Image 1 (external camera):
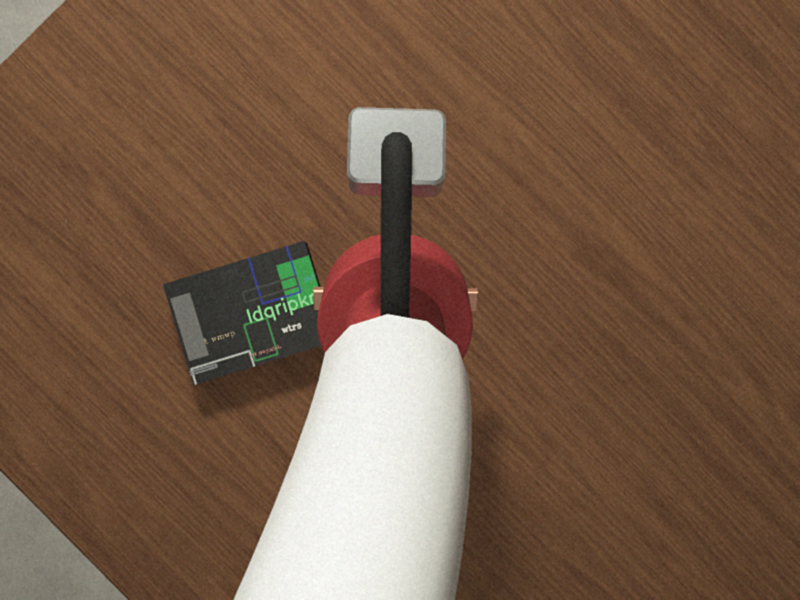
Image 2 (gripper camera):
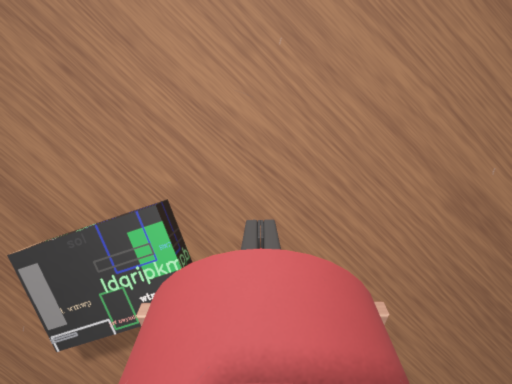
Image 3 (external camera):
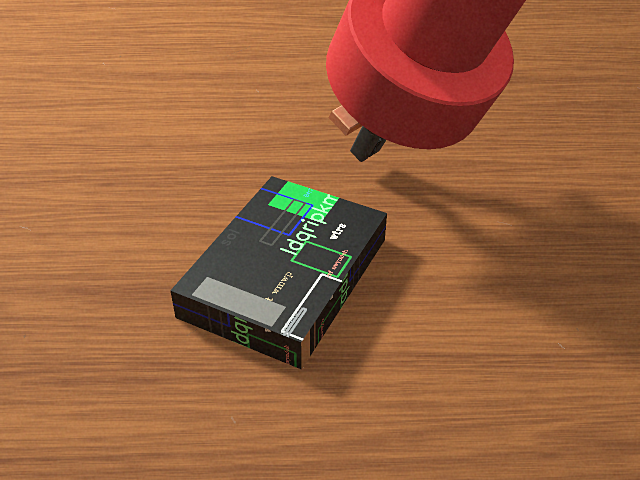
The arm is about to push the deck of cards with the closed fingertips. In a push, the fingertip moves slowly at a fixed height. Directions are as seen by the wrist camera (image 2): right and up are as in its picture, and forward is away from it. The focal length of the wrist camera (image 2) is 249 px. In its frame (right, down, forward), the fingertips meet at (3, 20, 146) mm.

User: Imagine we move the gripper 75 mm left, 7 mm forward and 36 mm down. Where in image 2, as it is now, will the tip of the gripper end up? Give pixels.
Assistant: (137, 283)

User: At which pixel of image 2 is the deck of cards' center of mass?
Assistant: (112, 274)

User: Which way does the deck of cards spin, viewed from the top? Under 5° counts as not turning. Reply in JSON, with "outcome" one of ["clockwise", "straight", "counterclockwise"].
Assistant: {"outcome": "clockwise"}

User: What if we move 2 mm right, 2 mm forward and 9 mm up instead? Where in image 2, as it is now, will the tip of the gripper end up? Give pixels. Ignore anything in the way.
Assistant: (264, 210)
